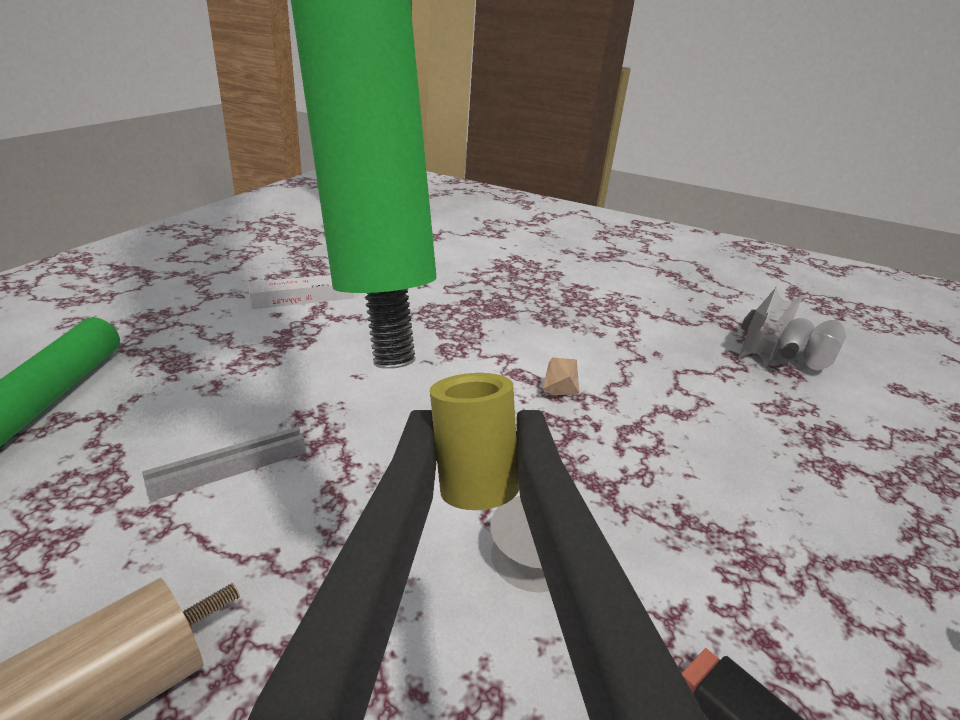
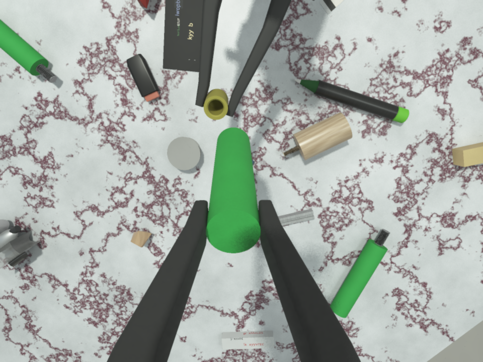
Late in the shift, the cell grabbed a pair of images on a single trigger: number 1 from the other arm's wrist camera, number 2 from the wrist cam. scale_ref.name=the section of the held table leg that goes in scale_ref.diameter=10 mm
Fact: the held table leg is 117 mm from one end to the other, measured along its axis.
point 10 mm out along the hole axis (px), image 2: (215, 111)
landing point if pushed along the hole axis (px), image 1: (395, 370)
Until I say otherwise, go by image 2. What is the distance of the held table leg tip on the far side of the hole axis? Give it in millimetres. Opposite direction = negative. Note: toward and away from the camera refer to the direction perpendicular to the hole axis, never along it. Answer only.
+17.6
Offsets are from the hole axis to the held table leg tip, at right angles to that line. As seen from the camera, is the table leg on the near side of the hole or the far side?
far
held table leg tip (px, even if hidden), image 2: (233, 133)
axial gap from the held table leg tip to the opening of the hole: 2.0 mm
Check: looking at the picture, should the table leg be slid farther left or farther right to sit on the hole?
Farther left
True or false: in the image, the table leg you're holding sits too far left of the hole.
False
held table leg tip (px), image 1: (394, 362)
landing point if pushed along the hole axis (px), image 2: (233, 133)
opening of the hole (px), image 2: (215, 108)
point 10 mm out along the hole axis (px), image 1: (467, 340)
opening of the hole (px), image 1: (471, 386)
